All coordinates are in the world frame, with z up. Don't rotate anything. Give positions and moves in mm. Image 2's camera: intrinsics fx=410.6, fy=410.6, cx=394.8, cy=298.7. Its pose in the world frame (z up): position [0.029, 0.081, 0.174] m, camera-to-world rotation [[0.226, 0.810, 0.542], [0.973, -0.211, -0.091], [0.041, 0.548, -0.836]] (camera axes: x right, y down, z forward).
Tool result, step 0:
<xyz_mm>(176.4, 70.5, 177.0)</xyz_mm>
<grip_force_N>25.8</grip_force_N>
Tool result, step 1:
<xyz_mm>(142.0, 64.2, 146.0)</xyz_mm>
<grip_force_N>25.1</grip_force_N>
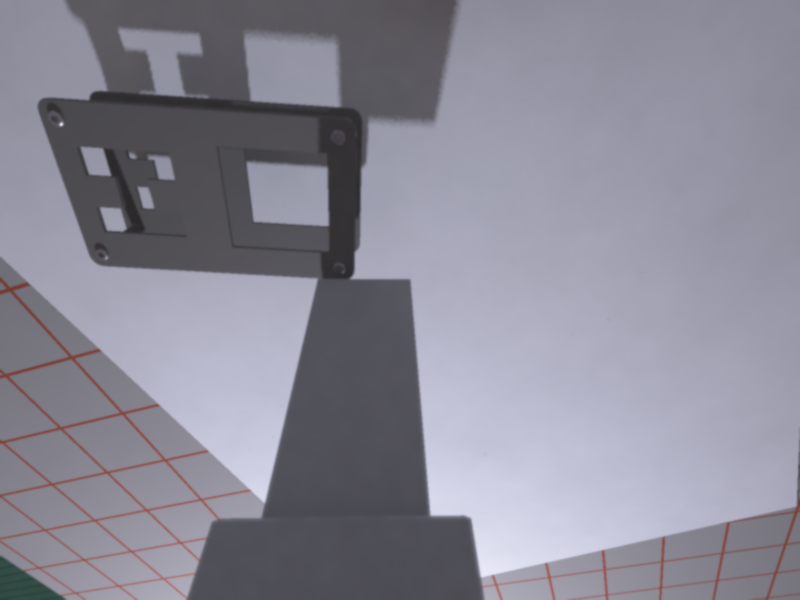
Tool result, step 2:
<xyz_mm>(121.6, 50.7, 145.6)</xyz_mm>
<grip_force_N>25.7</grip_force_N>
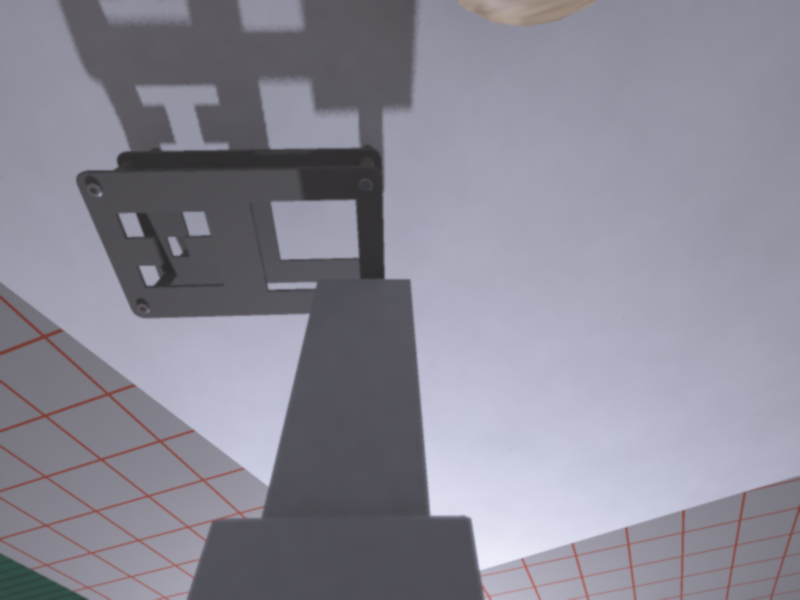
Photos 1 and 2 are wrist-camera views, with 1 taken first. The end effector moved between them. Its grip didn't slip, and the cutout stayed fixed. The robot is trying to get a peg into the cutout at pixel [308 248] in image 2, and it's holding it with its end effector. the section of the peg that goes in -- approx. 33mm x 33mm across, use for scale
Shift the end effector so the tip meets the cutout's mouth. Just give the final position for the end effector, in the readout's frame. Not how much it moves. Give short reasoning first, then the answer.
Now at (121.6, 50.7, 145.6)
Move by (-30.4, -12.2, -2.8)
x: 121.6 - 30.4 = 91.2
y: 50.7 - 12.2 = 38.5
z: 145.6 - 2.8 = 142.8
=> (91.2, 38.5, 142.8)
